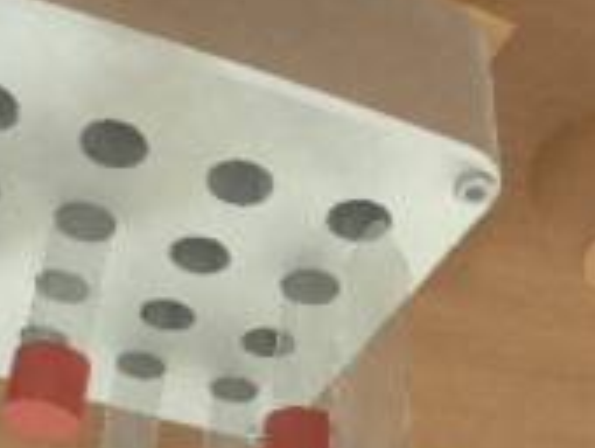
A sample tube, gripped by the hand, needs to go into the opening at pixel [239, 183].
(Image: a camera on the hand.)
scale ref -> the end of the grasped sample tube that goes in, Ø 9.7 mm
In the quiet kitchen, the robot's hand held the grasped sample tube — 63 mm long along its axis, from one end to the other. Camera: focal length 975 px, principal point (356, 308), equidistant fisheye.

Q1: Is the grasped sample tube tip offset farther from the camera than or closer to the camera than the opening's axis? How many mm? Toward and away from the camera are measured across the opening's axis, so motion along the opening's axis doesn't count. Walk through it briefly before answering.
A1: Leading end at (378, 225), opening at (239, 183)
Gap along the axis ≈ 4.7 mm
Pushed straight in, it lands at (378, 201)
Its miss has a component of 7.9 px farther from the camera
Scale that way ≈ 4.46 px/mm
Offset = 7.9 / 4.46 = 1.8 mm
Answer: 1.8 mm farther
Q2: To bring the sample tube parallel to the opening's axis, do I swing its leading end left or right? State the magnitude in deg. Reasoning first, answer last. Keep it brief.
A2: Leading end at (378, 225)
30 mm back along its center line: (369, 407)
If it were straight, that would be at (375, 406)
The difference has a component of 5.3 px left
At about 7.75 px/mm, that's 5.3 / 7.75 = 0.7 mm
Its tail end leans asin(0.7 / 30) = 1° that way, so its leading end points right
Answer: 1 deg left
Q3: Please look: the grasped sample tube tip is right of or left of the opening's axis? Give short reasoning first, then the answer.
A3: Leading end at (378, 225), opening at (239, 183)
Gap along the axis ≈ 4.7 mm
Pushed straight in, it lands at (378, 201)
Its miss has a component of 140.0 px right
Scale that way ≈ 6.77 px/mm
Offset = 140.0 / 6.77 = 20.7 mm
Answer: Right
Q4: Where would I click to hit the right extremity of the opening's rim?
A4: (274, 185)
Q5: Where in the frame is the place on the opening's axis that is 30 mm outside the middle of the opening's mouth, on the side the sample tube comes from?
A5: (217, 357)
